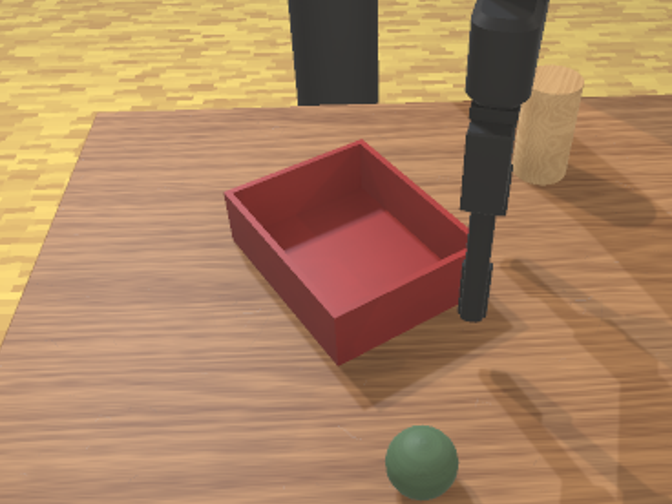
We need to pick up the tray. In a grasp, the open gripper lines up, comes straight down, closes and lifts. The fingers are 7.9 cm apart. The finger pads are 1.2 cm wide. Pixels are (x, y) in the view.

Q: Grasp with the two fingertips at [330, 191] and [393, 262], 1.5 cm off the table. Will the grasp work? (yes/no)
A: no
